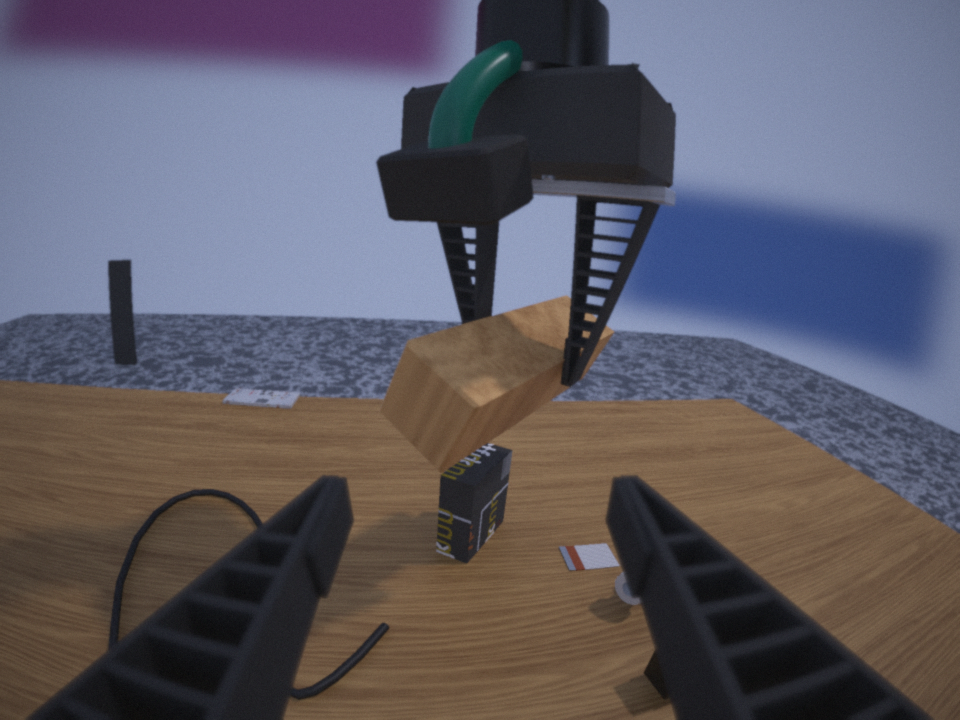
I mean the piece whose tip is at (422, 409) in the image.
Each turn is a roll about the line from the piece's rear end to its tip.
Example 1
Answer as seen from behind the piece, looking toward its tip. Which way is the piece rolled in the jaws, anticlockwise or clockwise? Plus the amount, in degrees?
Anticlockwise, 26°

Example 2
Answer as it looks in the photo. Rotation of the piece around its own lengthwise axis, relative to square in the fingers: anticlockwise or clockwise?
Clockwise

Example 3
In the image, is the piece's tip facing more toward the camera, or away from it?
Toward
